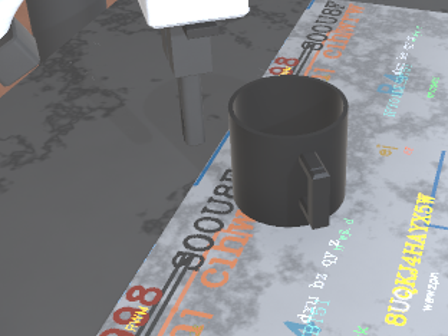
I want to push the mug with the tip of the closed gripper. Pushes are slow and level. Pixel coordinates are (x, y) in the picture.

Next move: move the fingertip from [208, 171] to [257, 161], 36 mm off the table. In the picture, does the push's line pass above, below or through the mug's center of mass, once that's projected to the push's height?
Through it

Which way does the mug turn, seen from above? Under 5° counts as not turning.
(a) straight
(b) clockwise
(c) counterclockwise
a
